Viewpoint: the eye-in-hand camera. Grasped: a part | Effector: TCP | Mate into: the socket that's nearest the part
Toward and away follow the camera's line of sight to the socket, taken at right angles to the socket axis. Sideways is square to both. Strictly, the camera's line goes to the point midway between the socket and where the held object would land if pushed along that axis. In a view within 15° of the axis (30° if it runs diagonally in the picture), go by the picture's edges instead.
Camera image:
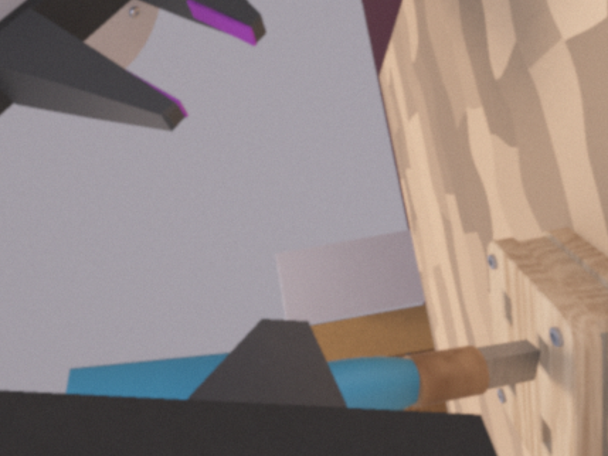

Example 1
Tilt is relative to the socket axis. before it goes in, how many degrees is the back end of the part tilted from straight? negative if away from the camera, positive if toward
+19°

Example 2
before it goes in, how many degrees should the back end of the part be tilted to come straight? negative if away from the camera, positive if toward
-19°
